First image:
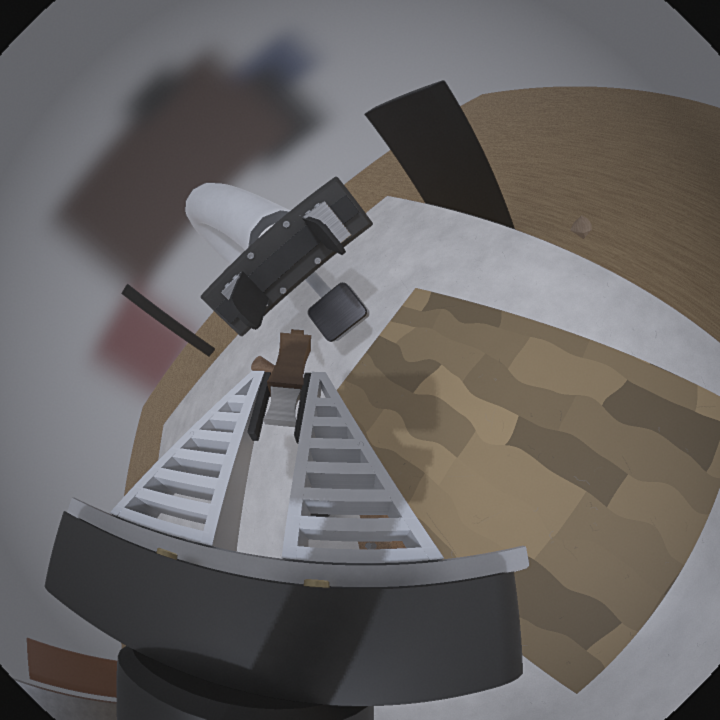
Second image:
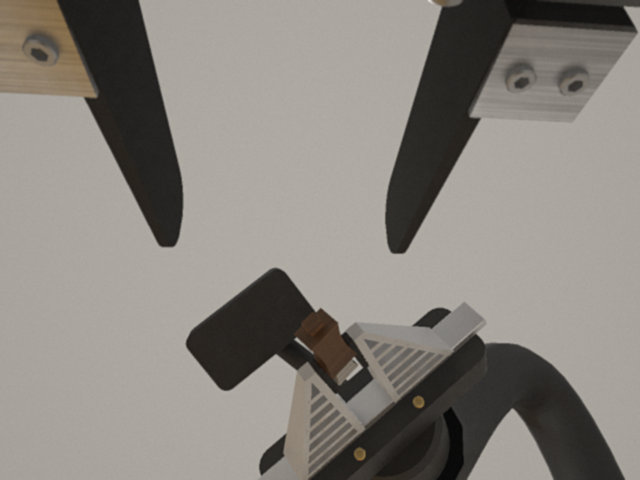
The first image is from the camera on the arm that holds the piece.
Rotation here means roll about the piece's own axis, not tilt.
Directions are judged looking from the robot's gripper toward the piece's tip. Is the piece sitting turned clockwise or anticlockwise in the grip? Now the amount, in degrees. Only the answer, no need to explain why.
Clockwise, 7 degrees

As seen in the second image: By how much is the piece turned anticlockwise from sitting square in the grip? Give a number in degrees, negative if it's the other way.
7
